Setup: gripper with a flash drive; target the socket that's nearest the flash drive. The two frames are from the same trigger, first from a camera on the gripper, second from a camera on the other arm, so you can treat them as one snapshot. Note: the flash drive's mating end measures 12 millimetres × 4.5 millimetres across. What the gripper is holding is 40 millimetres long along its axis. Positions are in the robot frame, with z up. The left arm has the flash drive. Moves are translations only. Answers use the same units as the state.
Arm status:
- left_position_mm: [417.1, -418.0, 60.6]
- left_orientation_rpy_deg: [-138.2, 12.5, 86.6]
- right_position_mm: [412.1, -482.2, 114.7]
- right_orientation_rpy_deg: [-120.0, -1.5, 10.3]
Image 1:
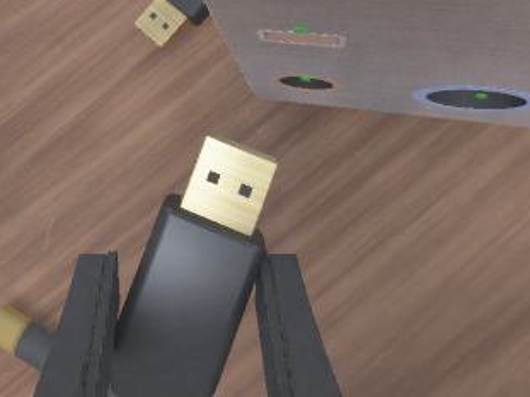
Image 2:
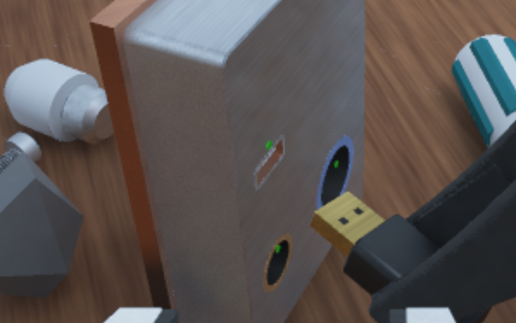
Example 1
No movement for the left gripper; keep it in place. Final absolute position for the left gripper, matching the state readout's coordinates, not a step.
[417.1, -418.0, 60.6]
